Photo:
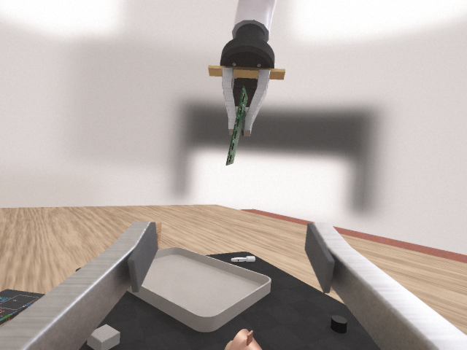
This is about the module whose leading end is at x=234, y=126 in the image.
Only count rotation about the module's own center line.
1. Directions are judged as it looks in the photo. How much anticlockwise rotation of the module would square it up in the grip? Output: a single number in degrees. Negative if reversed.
8
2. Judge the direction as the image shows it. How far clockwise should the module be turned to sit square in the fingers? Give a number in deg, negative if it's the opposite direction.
-8
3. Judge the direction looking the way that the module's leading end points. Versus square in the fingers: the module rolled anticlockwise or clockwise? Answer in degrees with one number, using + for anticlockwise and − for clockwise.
8
